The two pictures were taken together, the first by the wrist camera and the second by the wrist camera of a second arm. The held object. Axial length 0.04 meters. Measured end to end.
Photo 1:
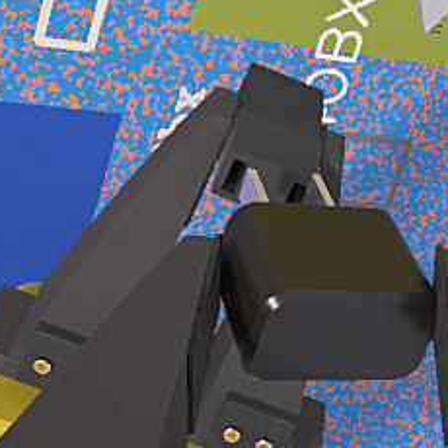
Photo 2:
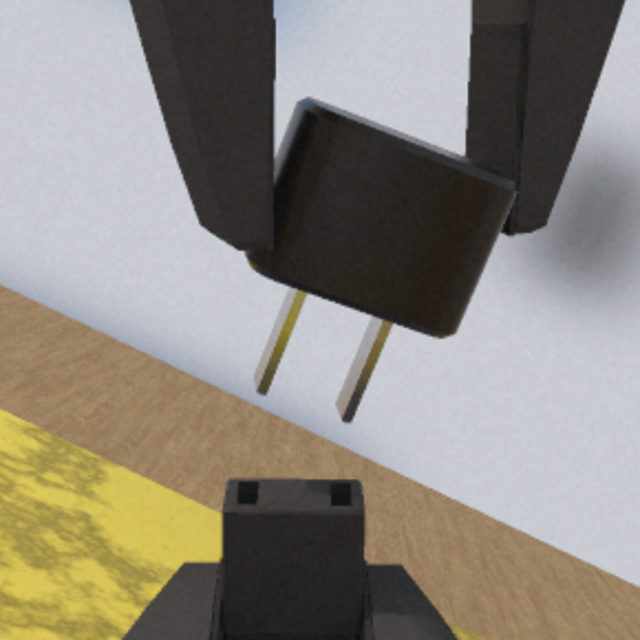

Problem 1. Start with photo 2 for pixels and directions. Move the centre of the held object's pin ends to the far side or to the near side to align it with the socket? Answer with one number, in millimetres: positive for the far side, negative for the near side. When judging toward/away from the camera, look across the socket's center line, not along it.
-8.0
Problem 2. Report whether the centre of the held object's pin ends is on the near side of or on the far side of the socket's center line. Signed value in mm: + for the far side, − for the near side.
8.0
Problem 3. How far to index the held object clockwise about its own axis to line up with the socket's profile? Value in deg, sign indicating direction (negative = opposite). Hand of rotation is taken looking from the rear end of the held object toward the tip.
7
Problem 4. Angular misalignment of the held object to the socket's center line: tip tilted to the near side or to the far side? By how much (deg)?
near side, 1 degree
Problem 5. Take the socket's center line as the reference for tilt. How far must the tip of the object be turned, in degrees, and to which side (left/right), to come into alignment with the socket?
20 degrees, right
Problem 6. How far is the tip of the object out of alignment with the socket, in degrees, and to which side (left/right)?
20 degrees, left
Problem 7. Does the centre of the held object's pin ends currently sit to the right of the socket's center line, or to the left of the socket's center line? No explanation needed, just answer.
right
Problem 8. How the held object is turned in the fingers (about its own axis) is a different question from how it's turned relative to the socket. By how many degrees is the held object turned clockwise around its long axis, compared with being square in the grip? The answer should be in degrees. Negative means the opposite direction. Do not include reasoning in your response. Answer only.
16
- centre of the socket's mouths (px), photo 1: (264, 188)
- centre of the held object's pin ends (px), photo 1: (278, 184)
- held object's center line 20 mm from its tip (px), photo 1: (309, 255)
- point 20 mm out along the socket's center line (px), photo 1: (254, 246)
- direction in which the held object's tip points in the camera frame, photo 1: [-0.30, -0.42, 0.85]
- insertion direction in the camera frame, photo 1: [0.02, -0.32, 0.95]
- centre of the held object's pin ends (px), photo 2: (300, 401)
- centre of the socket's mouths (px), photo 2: (294, 493)
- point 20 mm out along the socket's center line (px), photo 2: (296, 353)
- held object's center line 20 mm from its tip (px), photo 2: (353, 273)
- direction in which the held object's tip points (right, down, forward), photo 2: [-0.37, 0.91, 0.18]
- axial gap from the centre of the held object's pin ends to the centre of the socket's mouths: 10.4 mm
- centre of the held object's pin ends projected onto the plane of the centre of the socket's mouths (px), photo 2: (299, 471)
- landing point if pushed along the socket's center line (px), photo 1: (282, 157)
